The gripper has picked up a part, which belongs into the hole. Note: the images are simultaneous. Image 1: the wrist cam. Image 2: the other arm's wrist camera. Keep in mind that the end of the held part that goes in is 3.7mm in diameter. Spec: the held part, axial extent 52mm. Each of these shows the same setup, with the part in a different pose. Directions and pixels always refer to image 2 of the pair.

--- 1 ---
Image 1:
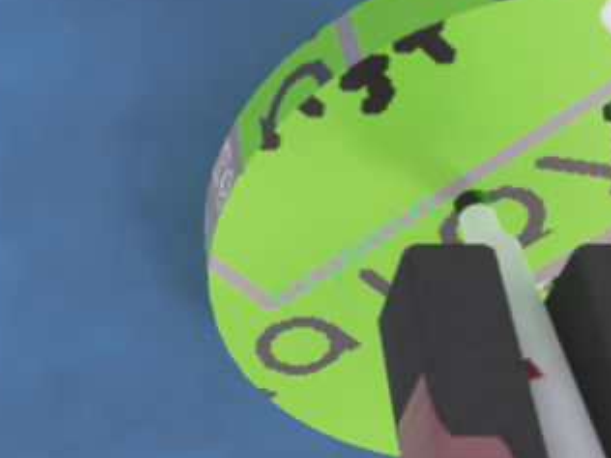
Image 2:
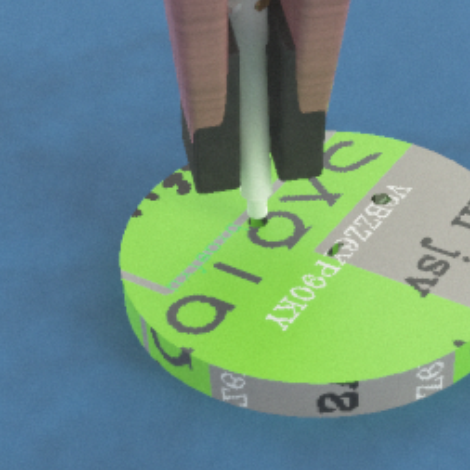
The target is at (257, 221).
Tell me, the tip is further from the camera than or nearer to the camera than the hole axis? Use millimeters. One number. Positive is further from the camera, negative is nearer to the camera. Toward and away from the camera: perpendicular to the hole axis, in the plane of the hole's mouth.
0.0

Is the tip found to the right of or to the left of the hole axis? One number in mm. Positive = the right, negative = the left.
0.0

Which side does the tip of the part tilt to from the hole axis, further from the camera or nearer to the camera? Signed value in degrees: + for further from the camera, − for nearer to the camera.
0

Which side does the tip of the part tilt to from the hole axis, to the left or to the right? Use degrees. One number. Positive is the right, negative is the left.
0
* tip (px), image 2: (257, 213)
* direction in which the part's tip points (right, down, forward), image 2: [0.00, 0.74, 0.67]

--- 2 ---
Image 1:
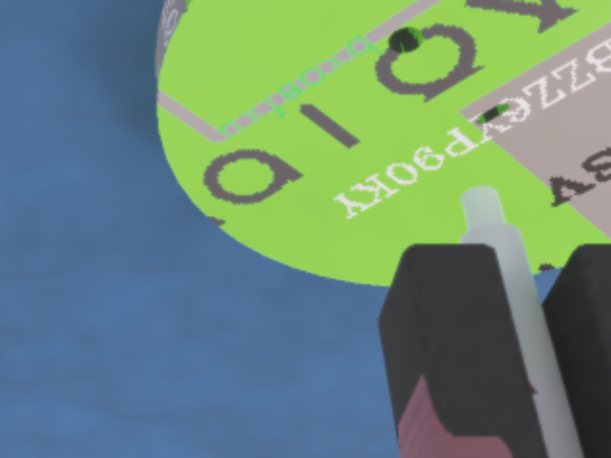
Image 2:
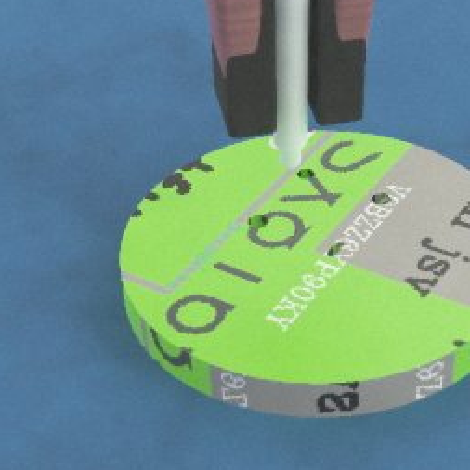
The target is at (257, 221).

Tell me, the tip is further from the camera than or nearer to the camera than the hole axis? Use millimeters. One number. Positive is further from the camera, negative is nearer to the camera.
-4.9

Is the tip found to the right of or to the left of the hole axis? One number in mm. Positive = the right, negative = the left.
6.3

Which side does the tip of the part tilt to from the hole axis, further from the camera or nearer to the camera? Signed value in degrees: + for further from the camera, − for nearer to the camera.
6

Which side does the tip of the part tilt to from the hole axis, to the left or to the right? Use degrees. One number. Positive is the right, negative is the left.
-2
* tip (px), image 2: (290, 162)
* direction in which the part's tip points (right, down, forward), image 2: [-0.03, 0.66, 0.75]

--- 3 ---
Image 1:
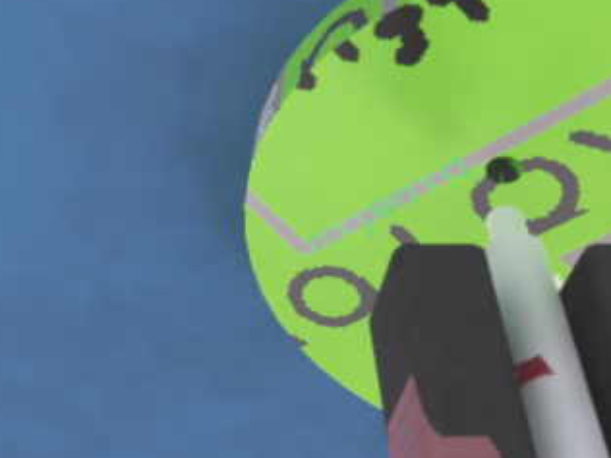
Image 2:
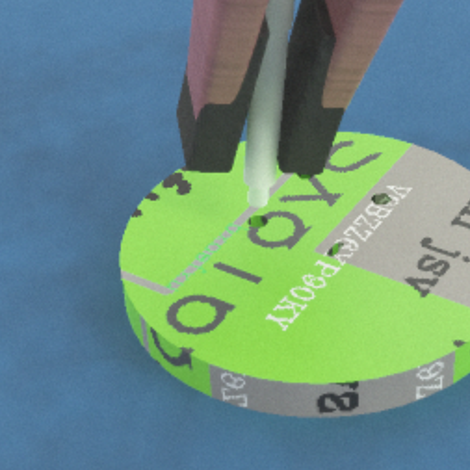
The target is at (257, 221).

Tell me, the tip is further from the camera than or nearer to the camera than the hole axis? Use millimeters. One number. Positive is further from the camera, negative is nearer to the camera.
-1.6

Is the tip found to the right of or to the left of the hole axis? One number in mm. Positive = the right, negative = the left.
0.2

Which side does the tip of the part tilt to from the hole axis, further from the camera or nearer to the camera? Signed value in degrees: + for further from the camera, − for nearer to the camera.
-1

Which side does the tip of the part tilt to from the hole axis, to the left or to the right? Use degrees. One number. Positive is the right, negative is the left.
-6
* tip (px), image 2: (257, 202)
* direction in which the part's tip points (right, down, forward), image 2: [-0.10, 0.76, 0.65]

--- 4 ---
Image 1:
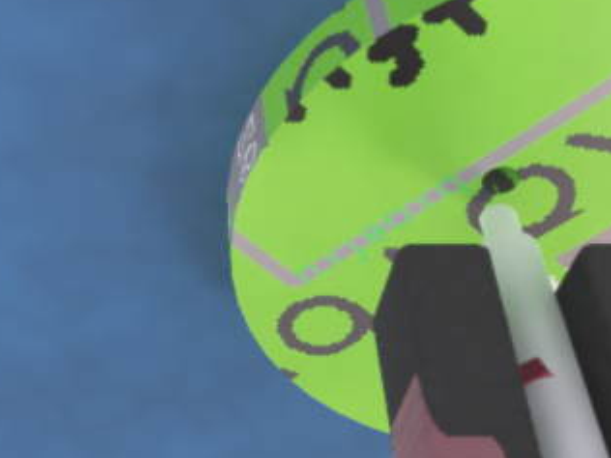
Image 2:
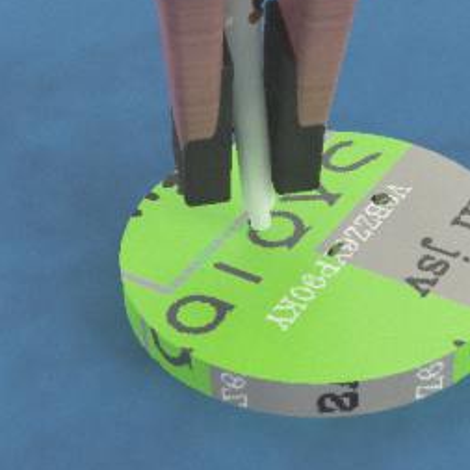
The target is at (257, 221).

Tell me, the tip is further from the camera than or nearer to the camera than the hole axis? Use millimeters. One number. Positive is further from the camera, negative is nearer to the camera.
-3.3

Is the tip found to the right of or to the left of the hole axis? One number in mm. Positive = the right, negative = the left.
0.5

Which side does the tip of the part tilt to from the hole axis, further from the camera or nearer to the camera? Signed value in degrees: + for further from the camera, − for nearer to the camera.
0

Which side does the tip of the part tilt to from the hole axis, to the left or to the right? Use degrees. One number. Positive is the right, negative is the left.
2
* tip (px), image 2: (260, 224)
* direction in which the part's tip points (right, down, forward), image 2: [0.04, 0.74, 0.68]

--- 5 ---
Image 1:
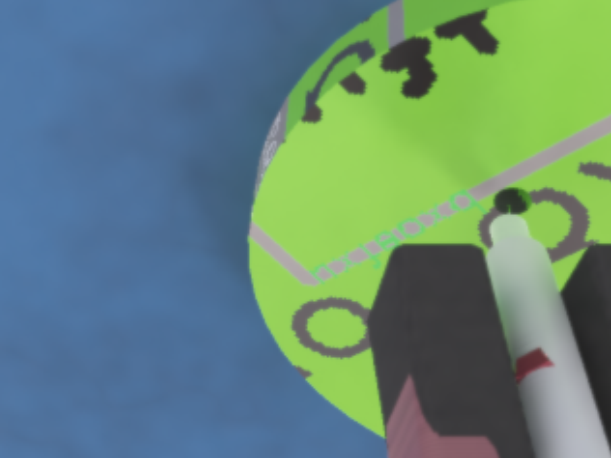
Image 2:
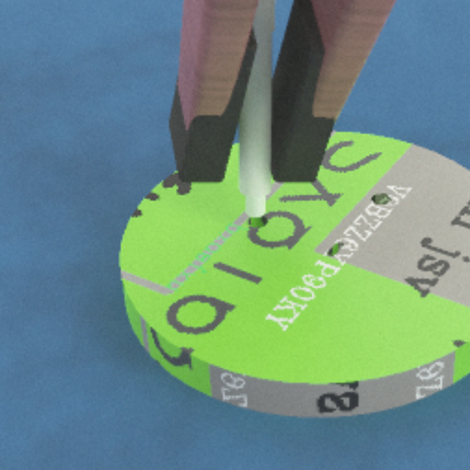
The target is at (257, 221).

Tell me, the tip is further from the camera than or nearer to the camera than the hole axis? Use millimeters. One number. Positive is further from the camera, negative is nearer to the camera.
-1.0

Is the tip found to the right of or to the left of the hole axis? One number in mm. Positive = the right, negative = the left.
-0.4

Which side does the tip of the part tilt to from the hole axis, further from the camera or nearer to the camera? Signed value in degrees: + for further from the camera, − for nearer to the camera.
-5

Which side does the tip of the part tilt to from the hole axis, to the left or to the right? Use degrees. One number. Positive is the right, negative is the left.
-3
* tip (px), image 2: (255, 212)
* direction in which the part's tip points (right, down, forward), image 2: [-0.03, 0.80, 0.59]
